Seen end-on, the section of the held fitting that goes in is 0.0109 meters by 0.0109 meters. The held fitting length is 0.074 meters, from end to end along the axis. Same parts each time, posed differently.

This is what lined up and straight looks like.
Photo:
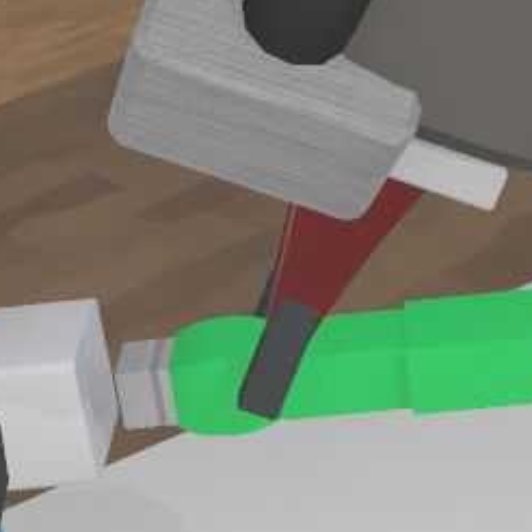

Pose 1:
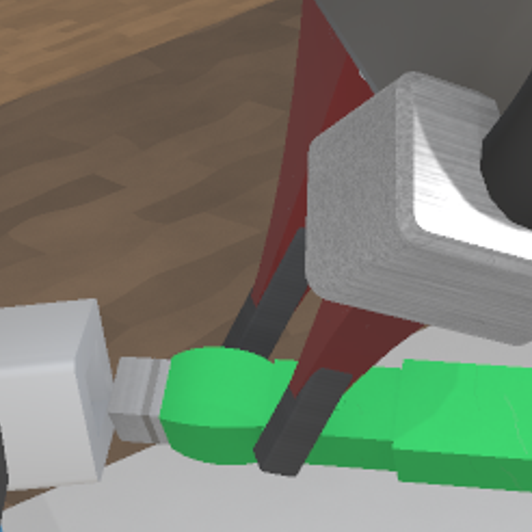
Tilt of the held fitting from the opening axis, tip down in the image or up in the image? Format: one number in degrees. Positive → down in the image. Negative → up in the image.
-9
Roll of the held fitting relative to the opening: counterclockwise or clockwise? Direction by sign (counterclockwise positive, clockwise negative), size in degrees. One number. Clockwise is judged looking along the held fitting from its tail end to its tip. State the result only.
31
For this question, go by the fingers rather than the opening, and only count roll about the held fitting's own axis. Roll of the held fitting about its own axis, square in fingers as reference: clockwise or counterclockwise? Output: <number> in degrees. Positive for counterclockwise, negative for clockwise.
21
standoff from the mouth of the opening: 3 mm

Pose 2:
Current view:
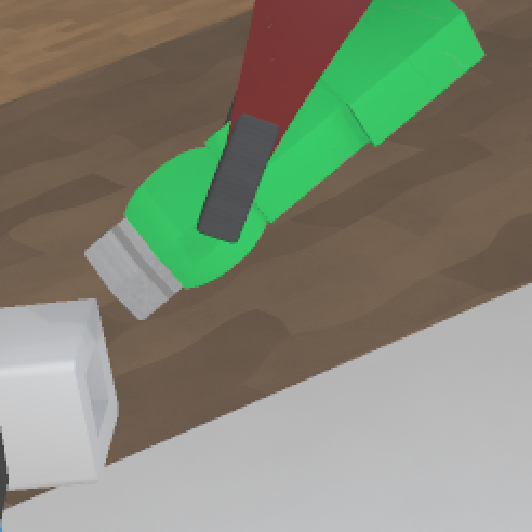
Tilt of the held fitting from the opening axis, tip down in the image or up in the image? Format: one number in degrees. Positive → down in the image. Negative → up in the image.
34
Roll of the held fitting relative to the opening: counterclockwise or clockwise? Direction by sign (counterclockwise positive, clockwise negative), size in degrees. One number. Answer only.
27
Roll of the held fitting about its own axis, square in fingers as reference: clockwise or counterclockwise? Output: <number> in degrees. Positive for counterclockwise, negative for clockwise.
32
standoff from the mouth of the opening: 6 mm

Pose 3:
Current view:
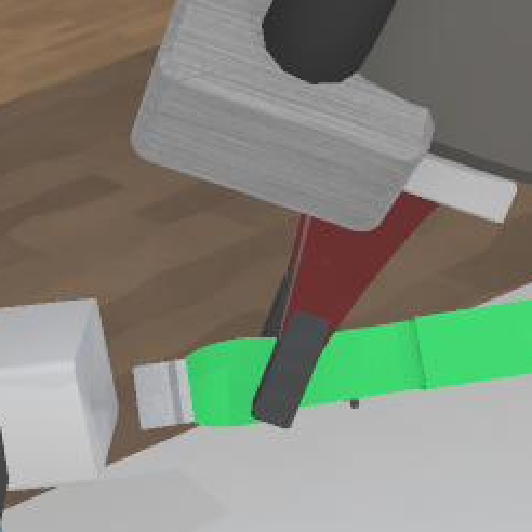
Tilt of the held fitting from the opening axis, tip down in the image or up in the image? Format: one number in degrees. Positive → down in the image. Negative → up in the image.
3
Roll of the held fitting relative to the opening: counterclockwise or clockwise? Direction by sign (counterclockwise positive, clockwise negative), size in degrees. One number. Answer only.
-30
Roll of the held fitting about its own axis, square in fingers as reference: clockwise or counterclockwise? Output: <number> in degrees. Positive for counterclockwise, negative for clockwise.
-30
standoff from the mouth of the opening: 6 mm

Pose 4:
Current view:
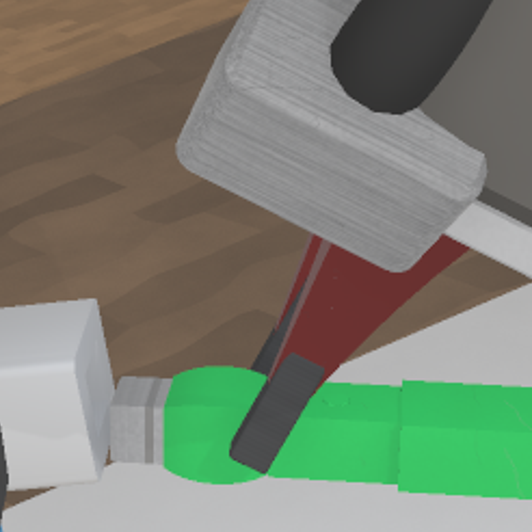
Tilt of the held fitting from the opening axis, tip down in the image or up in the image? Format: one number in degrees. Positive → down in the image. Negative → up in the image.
-9
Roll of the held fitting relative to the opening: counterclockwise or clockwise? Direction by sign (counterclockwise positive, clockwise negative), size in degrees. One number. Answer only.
-4
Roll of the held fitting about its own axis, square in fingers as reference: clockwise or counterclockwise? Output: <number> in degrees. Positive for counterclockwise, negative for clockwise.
0
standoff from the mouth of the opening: 2 mm

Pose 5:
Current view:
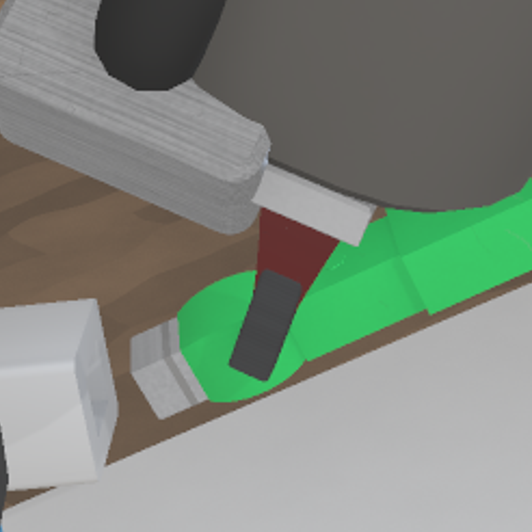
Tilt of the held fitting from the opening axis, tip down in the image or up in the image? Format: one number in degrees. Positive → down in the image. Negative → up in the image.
18
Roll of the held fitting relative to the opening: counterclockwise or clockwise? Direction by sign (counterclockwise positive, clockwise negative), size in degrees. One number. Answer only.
6
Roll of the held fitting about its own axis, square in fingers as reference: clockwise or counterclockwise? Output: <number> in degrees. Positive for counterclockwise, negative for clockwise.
5
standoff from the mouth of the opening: 9 mm
